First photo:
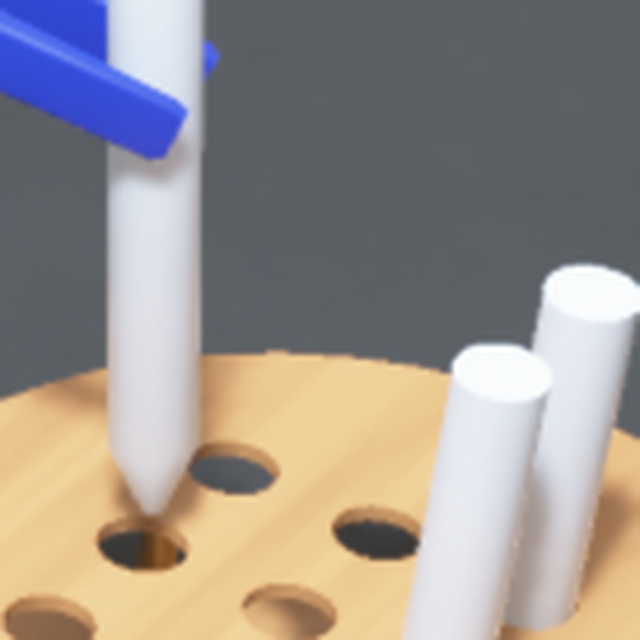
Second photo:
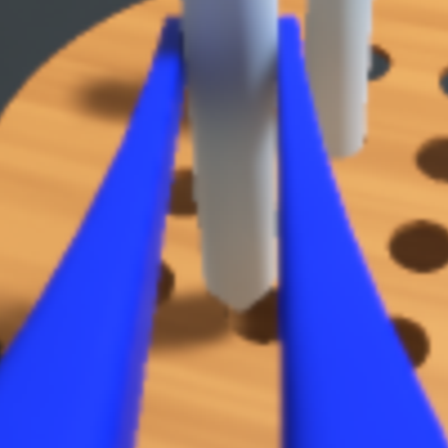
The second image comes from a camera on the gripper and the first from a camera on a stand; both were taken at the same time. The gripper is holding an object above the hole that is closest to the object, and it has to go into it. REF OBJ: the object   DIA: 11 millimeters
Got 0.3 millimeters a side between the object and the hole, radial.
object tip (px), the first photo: x=152, y=508
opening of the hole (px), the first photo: x=142, y=544
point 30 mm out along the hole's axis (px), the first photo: x=172, y=344
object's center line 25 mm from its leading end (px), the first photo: x=153, y=337
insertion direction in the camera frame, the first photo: [0.00, 0.76, 0.65]
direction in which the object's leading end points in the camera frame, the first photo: [0.11, 0.79, 0.61]
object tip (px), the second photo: x=240, y=303
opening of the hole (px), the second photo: x=263, y=314
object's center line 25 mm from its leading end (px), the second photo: x=236, y=216
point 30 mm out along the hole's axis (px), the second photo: x=262, y=190
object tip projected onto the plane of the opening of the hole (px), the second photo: x=240, y=315
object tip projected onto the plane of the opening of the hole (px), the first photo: x=149, y=528
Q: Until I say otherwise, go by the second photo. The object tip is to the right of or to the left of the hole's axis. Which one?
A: left
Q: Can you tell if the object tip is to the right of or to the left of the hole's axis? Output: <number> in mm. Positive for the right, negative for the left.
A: -3.6
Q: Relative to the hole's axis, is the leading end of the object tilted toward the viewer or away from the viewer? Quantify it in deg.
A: away, 7°
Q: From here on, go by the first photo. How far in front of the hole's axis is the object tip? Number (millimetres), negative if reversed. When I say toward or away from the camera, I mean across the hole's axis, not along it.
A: -3.5
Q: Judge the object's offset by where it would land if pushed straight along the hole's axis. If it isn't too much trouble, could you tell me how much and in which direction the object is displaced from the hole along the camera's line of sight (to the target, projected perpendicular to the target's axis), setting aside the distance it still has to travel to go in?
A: 3.5 mm away from the camera
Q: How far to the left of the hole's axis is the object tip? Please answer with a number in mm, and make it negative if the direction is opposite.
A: -0.5
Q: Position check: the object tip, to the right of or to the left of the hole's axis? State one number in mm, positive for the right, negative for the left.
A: +0.5
